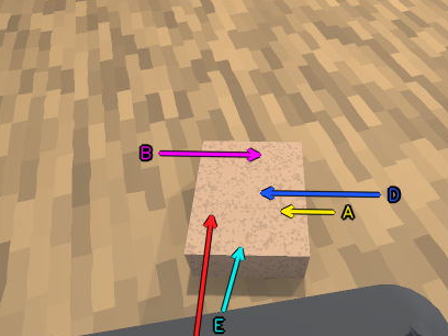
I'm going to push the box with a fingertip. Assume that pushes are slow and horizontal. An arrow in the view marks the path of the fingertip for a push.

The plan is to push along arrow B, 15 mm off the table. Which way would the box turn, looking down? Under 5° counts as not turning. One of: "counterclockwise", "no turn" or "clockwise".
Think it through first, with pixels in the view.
The push goes from (160, 153) to (258, 154).
In the view, it goes mostly right.
The center of mass is at (250, 205).
The push's line passes above the center of mass.
Pushing right, above the center of mass, turns it clockwise.
Answer: clockwise
